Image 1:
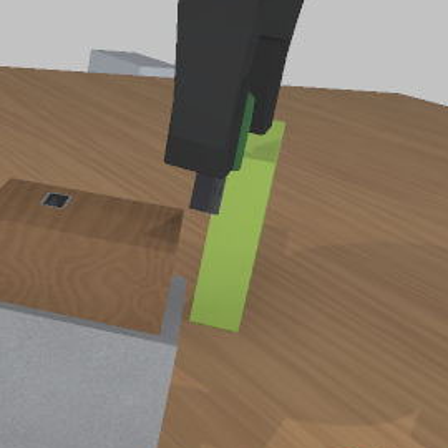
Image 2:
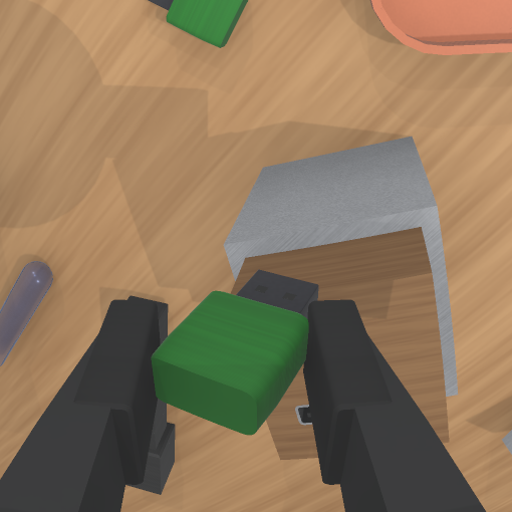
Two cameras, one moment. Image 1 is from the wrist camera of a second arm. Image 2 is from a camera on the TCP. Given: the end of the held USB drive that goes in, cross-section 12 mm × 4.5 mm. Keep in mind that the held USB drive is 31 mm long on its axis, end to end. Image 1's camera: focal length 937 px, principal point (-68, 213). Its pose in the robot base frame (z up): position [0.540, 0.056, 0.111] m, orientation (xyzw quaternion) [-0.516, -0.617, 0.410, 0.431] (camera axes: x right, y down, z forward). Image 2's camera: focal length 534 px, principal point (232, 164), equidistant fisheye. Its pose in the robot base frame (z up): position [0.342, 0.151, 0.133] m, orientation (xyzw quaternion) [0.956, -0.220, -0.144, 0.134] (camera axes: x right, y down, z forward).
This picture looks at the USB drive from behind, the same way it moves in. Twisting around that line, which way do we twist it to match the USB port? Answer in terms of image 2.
Counterclockwise.

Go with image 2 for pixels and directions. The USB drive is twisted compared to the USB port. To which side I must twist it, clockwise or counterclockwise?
Counterclockwise

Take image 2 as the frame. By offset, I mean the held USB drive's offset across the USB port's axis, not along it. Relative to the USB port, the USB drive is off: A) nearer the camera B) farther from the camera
A

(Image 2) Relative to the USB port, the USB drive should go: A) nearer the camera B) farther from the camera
B

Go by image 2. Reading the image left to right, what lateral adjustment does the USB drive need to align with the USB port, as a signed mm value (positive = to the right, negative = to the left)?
+12 mm

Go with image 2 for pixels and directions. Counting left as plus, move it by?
-12 mm

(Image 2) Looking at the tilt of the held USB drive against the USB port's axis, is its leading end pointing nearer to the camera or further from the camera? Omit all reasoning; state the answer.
Nearer

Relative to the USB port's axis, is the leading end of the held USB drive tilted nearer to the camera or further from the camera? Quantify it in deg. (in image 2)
Nearer, 4°

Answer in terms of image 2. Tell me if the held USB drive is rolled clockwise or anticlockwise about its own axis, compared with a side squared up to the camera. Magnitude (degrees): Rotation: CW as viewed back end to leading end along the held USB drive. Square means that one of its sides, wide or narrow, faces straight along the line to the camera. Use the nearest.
Anticlockwise, 28°

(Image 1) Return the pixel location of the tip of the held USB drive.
(203, 211)

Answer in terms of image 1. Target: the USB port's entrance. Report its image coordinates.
(56, 200)

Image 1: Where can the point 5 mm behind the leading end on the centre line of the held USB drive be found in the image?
(208, 192)

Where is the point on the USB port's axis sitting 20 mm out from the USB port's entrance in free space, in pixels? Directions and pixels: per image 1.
(67, 125)

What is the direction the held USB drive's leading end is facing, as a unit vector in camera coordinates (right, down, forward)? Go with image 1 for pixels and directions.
[-0.21, 0.98, 0.03]

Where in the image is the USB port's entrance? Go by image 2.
(327, 413)

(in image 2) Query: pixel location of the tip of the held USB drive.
(287, 286)

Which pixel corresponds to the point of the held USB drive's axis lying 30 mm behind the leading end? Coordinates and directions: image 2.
(203, 393)

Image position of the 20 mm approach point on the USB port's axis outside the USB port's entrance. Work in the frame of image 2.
(318, 481)

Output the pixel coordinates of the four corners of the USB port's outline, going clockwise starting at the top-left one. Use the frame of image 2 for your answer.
(297, 407), (353, 401), (357, 417), (302, 423)

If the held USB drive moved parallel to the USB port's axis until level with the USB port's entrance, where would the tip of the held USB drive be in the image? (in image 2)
(290, 275)

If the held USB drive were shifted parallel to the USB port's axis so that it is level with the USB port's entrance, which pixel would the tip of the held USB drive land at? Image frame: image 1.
(200, 227)

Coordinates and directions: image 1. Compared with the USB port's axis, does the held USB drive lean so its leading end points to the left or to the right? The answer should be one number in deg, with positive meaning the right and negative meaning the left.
-2

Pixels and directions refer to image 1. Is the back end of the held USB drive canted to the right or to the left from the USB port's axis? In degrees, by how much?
Right, 2°
